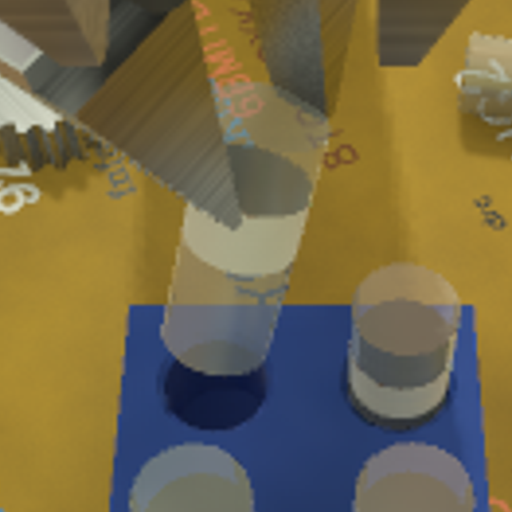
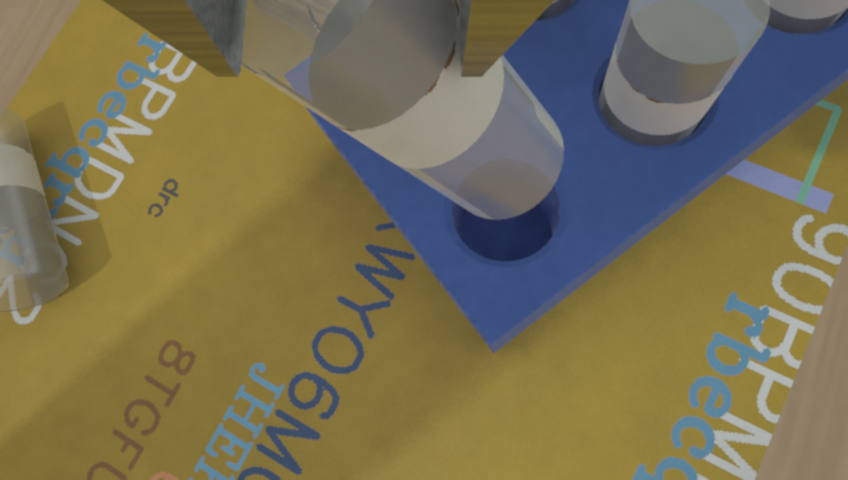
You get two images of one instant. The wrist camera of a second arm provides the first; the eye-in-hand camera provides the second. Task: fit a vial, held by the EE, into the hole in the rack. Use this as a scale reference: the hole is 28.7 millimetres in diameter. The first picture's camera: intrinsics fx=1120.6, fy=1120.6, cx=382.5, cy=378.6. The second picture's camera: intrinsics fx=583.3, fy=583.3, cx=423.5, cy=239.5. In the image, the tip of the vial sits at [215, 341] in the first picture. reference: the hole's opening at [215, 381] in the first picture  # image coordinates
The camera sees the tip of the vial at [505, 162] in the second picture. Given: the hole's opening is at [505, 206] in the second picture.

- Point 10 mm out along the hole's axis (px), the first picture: [212, 363]
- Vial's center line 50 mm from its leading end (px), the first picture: [254, 182]
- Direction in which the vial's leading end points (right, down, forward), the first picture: [-0.28, 0.70, 0.65]
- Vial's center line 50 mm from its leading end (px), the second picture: [379, 48]
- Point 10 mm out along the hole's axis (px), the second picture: [505, 194]
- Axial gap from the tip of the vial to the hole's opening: 25 mm
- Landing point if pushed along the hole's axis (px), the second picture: [505, 197]
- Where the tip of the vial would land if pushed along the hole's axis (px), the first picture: [223, 386]

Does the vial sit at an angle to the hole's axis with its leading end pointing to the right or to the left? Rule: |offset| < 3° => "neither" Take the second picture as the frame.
Right

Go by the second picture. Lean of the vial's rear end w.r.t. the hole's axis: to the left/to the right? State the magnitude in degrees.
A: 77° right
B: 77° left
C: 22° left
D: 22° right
C

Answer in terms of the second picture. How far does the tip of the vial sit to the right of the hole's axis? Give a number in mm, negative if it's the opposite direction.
0

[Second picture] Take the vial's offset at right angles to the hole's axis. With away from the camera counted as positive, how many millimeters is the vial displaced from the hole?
3 mm

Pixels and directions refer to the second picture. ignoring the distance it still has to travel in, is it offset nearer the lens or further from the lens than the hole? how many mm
further from the lens, 3 mm

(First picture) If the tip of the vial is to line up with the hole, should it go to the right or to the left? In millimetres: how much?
Left, 2 mm

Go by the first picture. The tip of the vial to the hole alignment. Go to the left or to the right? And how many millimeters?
Left, 2 mm
